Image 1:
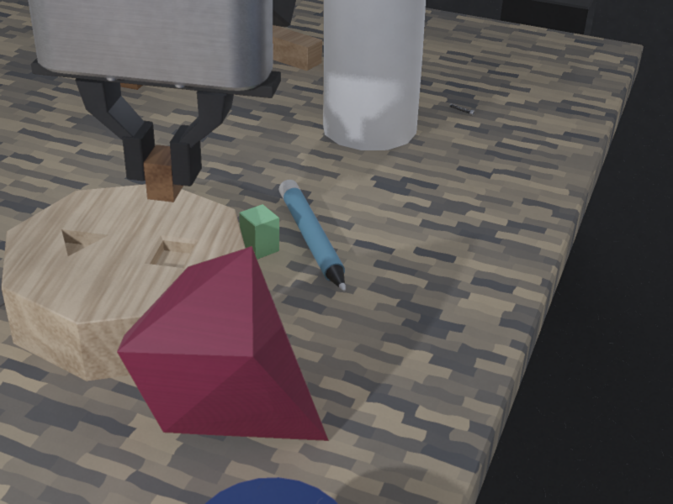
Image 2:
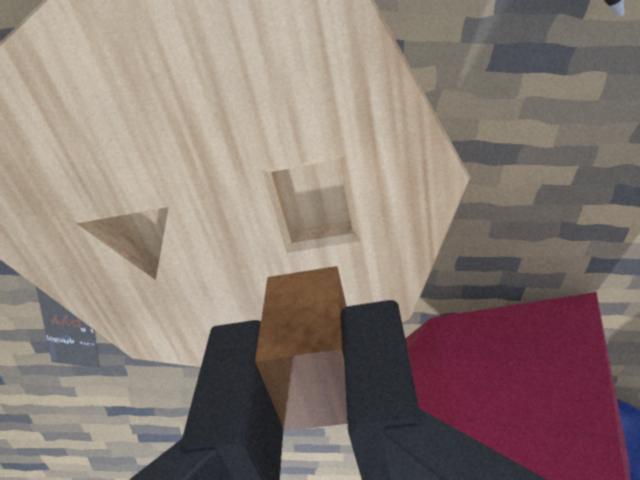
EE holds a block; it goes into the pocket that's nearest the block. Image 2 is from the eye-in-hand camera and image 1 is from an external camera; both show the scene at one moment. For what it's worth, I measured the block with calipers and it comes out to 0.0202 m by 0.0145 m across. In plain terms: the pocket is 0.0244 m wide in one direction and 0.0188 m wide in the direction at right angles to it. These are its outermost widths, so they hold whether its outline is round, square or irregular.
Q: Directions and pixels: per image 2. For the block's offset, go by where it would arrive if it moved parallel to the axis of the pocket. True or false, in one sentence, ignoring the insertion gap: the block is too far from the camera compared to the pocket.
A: True, it is too far from the camera.
